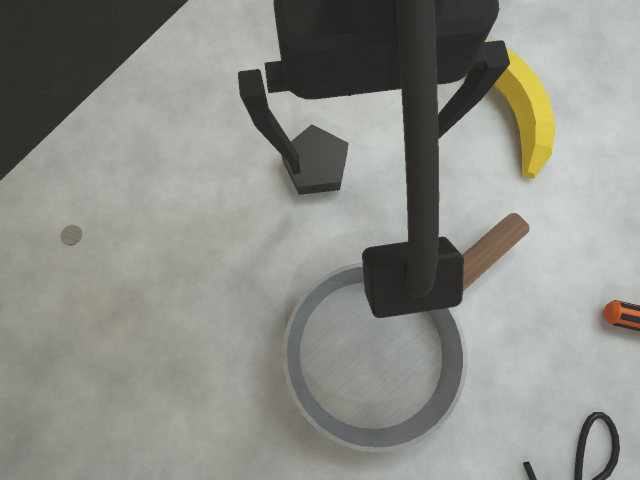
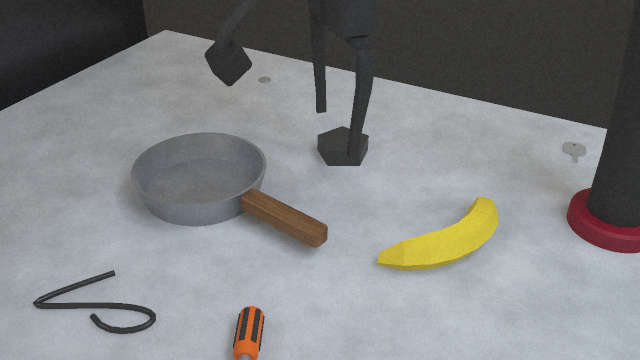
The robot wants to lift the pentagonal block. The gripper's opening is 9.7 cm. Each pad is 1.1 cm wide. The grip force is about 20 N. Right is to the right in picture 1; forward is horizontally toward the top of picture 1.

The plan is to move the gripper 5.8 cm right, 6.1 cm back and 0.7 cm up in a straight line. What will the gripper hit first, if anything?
Nothing
